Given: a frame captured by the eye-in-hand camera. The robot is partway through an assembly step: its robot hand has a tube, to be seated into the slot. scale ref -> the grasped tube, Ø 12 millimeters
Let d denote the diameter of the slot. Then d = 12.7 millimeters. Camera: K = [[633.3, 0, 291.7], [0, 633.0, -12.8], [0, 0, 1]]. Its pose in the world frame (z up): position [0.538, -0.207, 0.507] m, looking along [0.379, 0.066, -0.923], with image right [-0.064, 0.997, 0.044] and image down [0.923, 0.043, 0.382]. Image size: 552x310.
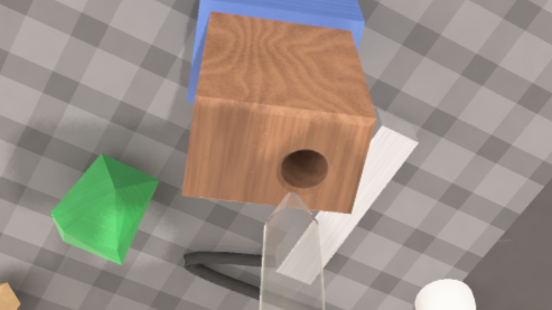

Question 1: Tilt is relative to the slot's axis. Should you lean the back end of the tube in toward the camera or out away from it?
away
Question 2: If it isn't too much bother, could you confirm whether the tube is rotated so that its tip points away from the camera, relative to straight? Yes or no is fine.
Yes
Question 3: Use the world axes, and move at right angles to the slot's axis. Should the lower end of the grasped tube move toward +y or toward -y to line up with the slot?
+y
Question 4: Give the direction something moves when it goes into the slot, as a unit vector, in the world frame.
[0.00, 0.00, -1.00]
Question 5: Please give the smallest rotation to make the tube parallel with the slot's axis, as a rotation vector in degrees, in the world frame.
[-3, 2, 0]
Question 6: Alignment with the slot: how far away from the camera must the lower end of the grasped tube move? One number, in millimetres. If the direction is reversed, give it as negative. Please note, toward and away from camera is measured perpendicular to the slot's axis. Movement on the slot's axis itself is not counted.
8.8
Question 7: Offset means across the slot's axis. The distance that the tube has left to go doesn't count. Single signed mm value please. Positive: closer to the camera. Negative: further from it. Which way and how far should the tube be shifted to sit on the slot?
-8.8
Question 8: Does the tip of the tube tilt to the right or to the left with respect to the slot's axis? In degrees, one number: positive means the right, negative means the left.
2
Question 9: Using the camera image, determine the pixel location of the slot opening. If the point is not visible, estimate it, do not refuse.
(304, 171)
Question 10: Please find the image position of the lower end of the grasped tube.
(292, 197)
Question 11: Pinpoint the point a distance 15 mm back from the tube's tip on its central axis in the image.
(292, 245)
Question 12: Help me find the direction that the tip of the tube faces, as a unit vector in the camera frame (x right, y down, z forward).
[0.00, -0.35, 0.94]
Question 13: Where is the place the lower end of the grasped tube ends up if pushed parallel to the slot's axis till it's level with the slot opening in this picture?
(288, 145)
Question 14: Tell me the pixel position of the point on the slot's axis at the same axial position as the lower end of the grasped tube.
(310, 226)
